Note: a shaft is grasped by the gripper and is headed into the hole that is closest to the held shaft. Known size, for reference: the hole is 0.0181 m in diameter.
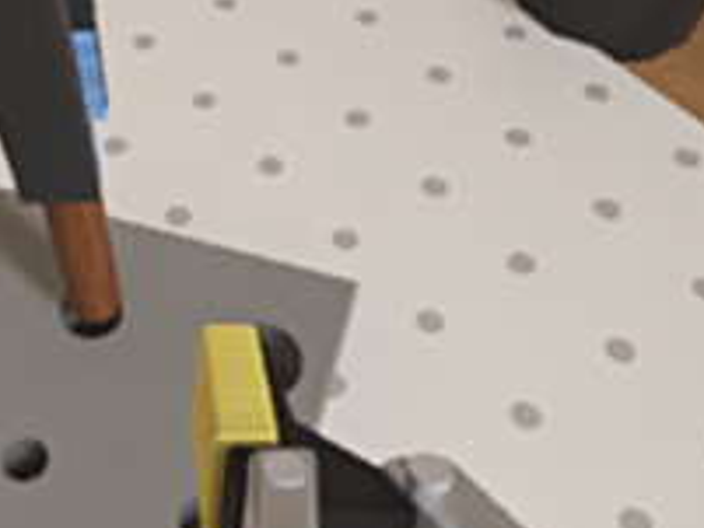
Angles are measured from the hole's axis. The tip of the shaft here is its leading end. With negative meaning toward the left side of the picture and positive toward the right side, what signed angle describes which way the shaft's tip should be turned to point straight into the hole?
-4°

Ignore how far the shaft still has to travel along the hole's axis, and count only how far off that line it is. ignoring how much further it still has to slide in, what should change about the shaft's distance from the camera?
make it closer

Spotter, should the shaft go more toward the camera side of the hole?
Yes

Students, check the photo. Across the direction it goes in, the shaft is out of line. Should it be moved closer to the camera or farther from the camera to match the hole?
Closer
